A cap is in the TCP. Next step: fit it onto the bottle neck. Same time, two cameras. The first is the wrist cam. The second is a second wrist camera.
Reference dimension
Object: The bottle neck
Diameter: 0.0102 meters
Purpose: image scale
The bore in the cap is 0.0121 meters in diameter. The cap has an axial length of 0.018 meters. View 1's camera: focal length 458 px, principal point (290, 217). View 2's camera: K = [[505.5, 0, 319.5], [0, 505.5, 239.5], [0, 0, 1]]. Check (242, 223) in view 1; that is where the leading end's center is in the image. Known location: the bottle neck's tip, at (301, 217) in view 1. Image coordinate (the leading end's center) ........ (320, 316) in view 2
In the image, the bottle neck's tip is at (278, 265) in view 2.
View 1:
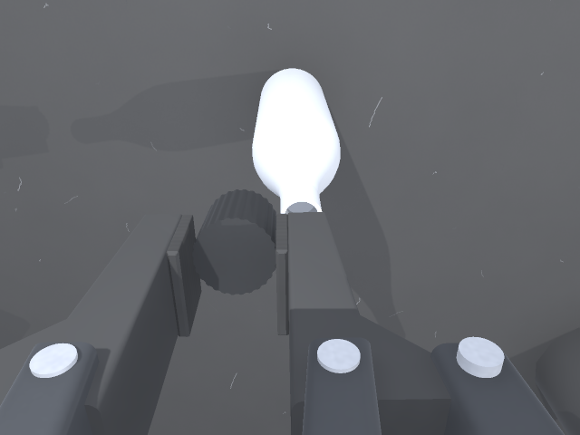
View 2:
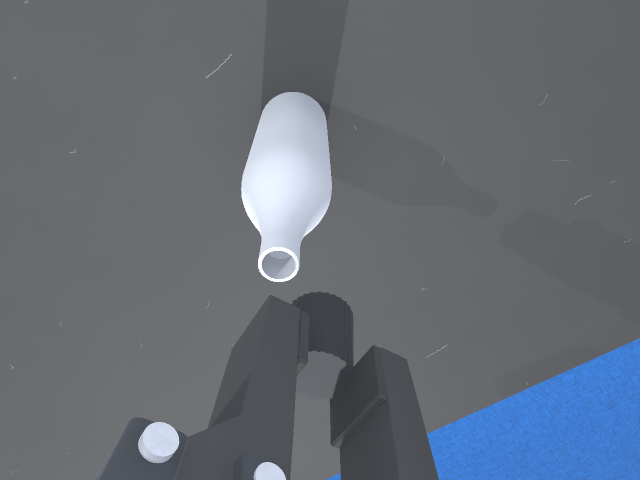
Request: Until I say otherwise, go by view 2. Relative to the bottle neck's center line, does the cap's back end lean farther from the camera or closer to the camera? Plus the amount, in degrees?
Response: farther, 6.6°
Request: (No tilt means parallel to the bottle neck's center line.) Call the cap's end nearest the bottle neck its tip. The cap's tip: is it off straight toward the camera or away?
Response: Toward, by 6.6°.
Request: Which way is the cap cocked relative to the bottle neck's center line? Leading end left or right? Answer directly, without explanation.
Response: right
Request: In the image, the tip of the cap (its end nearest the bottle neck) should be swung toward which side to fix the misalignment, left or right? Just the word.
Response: left
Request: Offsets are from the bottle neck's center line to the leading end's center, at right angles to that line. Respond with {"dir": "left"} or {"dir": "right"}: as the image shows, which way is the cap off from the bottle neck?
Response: {"dir": "right"}
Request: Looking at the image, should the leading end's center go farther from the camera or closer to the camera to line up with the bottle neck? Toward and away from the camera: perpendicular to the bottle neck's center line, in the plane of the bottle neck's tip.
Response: closer
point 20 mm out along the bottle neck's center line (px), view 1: (305, 263)
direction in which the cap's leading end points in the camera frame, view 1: [-0.02, -0.35, 0.94]
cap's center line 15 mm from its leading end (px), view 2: (316, 366)
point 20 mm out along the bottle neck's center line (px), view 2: (273, 316)
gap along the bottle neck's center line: 8.1 mm
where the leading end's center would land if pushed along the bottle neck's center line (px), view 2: (319, 296)
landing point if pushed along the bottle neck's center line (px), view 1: (245, 207)
